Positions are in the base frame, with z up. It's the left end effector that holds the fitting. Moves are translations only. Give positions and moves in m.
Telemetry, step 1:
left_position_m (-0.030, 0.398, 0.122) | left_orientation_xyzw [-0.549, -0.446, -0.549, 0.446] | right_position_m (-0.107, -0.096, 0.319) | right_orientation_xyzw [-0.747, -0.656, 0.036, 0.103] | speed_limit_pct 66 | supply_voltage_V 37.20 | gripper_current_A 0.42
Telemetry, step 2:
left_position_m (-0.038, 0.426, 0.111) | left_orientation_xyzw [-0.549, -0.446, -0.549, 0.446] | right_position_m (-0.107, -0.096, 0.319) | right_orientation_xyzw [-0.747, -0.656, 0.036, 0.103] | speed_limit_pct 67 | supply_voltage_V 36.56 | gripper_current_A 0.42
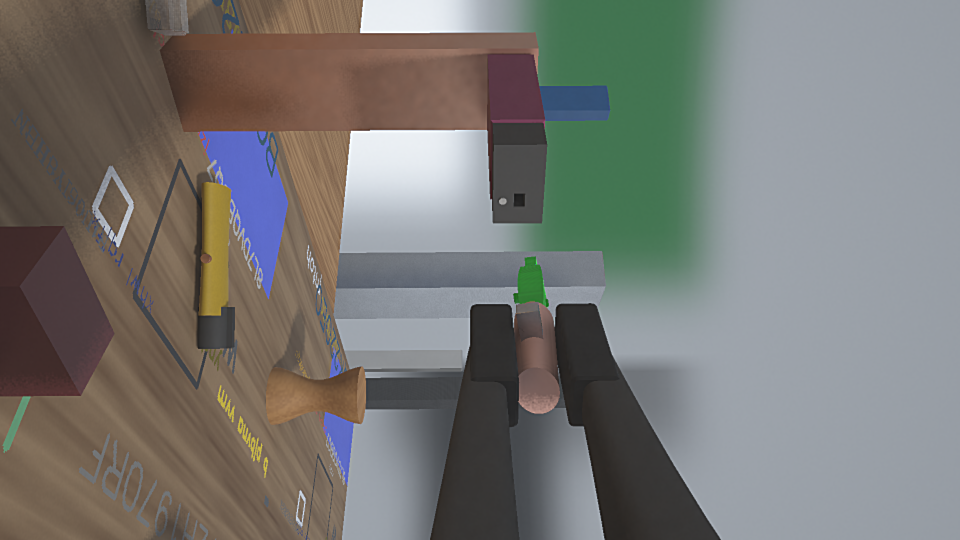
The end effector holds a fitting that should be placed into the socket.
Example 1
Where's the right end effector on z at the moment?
0.319 m
